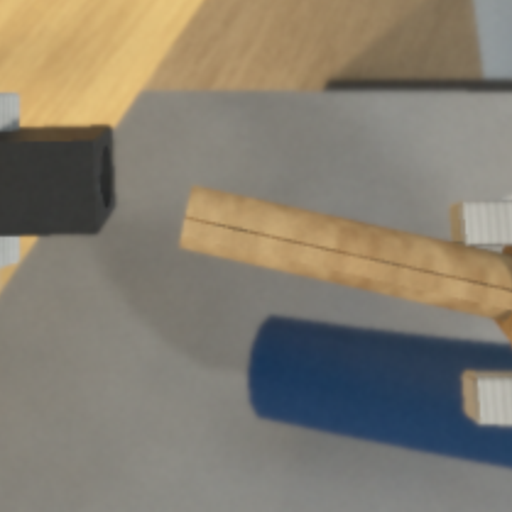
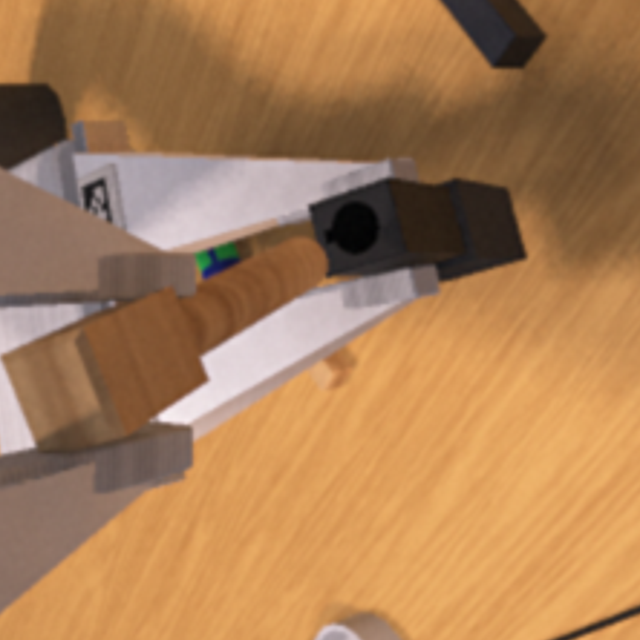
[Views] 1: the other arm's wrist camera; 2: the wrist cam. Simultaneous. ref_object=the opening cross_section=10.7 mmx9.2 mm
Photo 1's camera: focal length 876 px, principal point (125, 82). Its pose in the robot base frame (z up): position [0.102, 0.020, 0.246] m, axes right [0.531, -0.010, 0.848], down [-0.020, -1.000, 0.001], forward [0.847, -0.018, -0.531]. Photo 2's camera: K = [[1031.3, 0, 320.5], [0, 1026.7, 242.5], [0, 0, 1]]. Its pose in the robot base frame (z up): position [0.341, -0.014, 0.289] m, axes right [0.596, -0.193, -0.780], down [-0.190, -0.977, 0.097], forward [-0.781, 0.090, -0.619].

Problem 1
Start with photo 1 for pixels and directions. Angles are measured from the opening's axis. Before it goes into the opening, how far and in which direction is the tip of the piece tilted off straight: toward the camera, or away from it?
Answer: 3° toward the camera
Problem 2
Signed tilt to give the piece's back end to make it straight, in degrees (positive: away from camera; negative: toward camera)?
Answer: -3°
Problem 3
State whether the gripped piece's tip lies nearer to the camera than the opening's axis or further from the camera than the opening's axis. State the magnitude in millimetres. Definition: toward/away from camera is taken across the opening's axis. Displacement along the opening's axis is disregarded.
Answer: Nearer, 4.1 mm
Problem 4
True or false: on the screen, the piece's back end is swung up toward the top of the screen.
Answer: False
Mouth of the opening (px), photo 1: (106, 176)
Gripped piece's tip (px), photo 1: (185, 216)
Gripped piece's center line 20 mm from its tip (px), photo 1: (330, 248)
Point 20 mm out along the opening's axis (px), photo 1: (245, 174)
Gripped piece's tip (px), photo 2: (302, 263)
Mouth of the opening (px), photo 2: (355, 227)
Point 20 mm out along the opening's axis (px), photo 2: (296, 224)
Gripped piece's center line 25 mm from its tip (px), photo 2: (227, 304)
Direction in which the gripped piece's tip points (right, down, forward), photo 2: [0.40, -0.21, 0.89]
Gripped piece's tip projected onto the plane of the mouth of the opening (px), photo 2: (335, 262)
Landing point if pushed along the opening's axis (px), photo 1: (102, 217)
